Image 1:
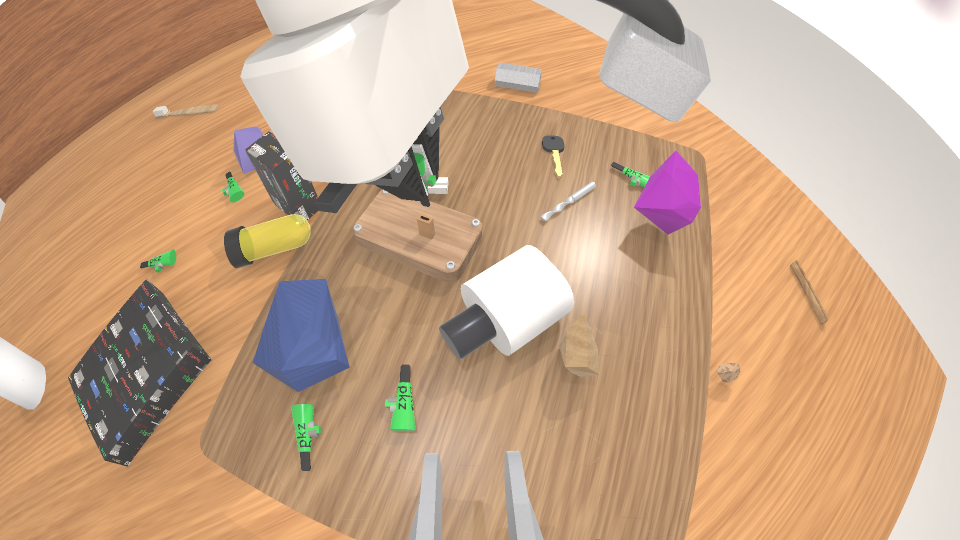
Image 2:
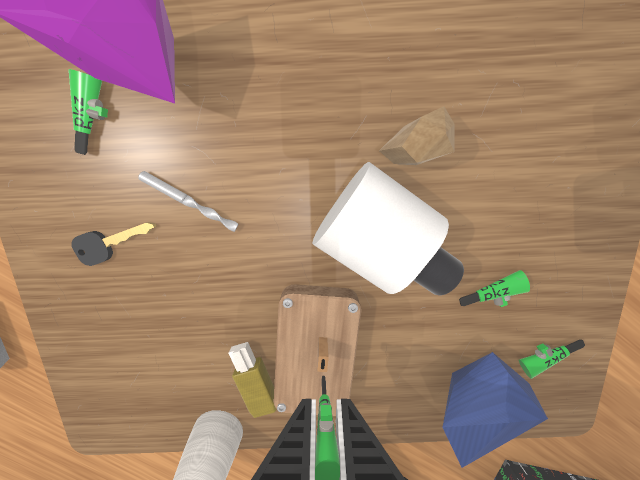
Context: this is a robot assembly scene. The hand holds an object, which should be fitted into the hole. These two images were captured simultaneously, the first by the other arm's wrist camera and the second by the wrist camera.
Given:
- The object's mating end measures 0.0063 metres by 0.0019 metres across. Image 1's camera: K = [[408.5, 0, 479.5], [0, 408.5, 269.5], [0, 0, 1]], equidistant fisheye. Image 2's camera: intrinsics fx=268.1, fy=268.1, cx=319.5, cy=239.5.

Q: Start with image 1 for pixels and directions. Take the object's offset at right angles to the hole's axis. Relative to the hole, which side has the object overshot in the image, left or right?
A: Right
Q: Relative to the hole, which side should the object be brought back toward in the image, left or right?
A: Left
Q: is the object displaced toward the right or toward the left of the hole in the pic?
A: toward the right
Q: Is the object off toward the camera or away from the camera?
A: toward the camera
